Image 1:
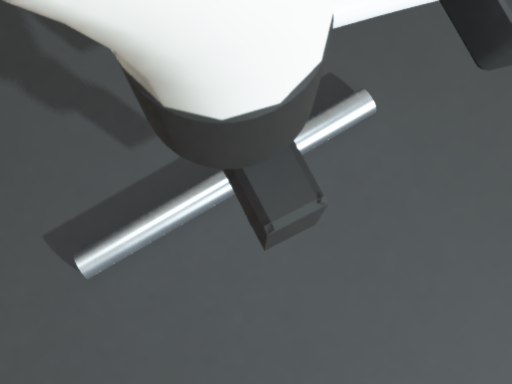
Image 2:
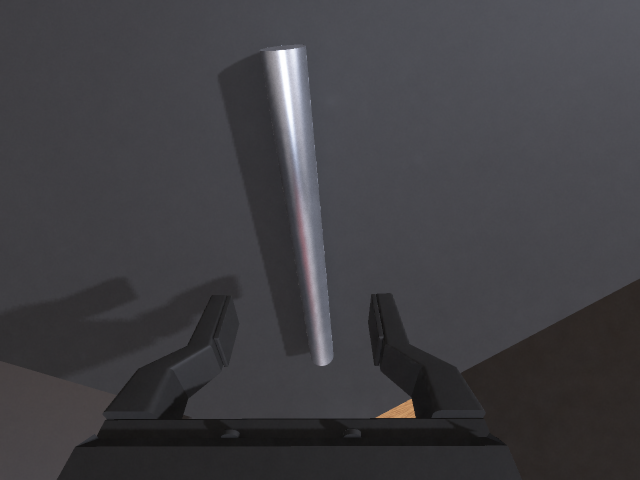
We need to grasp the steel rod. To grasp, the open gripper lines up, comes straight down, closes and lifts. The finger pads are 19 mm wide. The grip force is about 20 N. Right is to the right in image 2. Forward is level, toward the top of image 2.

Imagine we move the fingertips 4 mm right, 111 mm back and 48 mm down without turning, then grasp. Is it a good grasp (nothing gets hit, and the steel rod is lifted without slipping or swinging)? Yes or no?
No

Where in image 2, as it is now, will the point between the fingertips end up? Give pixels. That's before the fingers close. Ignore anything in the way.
[315, 356]

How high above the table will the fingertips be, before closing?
6 mm
